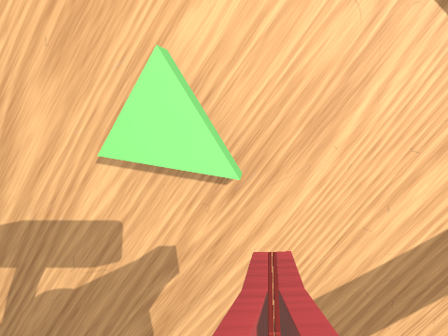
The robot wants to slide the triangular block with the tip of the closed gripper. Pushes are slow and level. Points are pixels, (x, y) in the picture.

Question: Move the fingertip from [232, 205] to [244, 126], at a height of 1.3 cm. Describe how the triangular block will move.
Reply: It slides, and turns counterclockwise by about 40° (seen from above).
